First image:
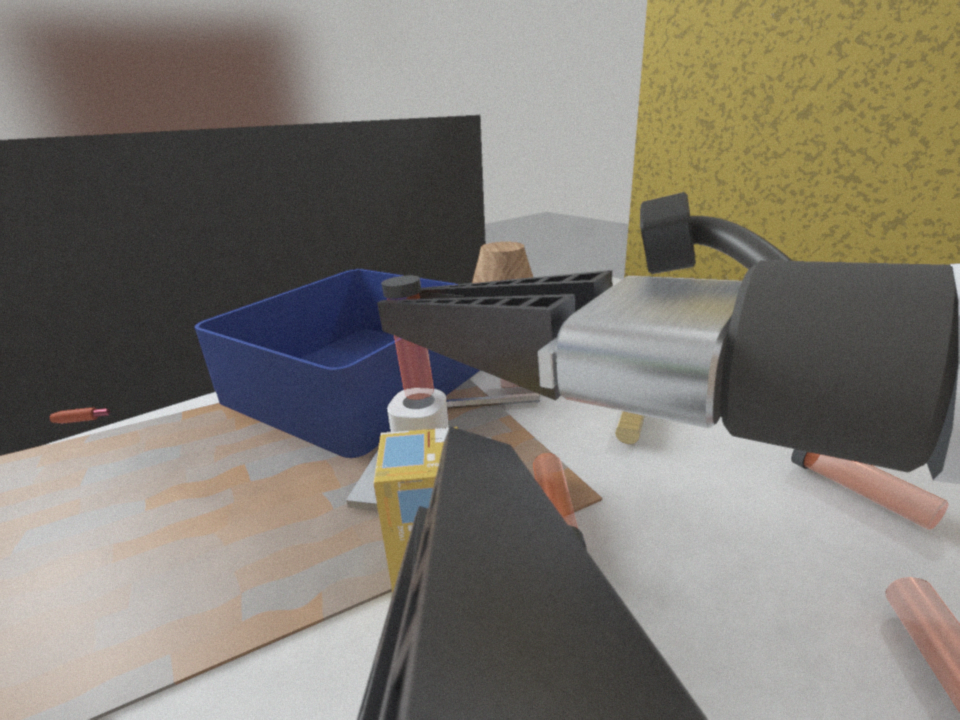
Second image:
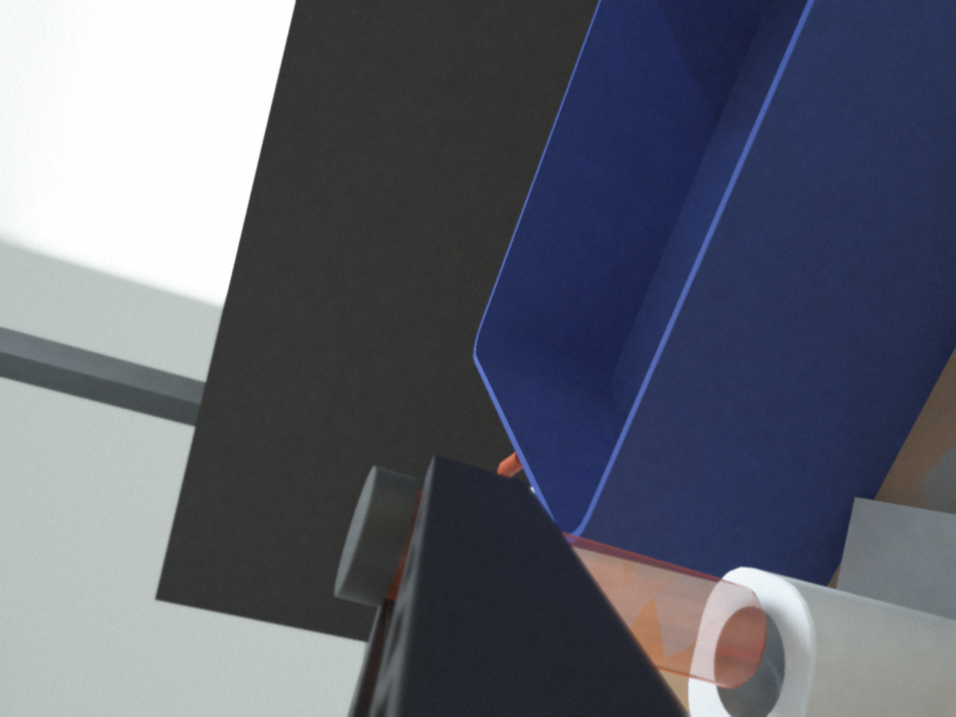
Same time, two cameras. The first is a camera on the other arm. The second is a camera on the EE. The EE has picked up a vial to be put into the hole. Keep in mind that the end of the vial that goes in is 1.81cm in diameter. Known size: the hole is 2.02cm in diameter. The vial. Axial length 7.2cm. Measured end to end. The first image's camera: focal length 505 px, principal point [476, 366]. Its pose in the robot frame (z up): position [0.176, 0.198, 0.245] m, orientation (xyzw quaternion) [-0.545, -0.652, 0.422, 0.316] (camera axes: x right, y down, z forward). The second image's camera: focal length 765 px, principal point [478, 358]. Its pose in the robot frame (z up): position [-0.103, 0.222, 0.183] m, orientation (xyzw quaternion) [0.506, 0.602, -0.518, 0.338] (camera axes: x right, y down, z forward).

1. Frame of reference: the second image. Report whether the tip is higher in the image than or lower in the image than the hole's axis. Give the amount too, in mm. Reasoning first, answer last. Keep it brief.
Tip at [738, 636], hole at [747, 663]
Gap along the axis ≈ 2.6 mm
Pushed straight in, it lands at [751, 639]
Its miss has a component of 24.5 px toward the top of the picture
Scale that way ≈ 5.79 px/mm
Offset = 24.5 / 5.79 = 4.2 mm
So: 4.2 mm higher
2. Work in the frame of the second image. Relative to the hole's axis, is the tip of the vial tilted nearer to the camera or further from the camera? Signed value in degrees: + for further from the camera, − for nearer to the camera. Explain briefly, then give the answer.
If it were straight, the vial would be seen about 54° from end-on
It's seen about 57° from end-on
Its tail end leans 57 - 54 = 3° further from the camera, so its tip points nearer to the camera
So: -3
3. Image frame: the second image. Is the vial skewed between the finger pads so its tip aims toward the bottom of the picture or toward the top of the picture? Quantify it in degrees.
0°
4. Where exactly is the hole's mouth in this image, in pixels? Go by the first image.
[418, 401]
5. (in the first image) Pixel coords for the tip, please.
[419, 393]
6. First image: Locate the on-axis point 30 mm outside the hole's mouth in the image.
[413, 357]
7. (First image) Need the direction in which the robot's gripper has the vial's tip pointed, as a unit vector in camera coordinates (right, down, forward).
[0.10, 0.91, 0.40]
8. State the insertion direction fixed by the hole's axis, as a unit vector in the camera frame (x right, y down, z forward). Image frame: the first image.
[0.05, 0.89, 0.44]
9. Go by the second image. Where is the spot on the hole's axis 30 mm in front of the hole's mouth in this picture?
[599, 630]
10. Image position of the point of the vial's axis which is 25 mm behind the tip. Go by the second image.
[613, 601]
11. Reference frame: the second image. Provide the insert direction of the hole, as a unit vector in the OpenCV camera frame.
[0.93, 0.28, 0.24]
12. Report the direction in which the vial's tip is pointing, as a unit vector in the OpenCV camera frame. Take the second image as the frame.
[0.94, 0.31, 0.17]
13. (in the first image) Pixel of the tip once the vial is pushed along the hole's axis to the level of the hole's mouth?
[420, 397]
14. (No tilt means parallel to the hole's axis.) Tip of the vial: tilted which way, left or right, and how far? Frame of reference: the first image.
3° to the right
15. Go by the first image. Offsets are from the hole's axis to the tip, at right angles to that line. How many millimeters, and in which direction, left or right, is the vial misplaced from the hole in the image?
1.2 mm, right
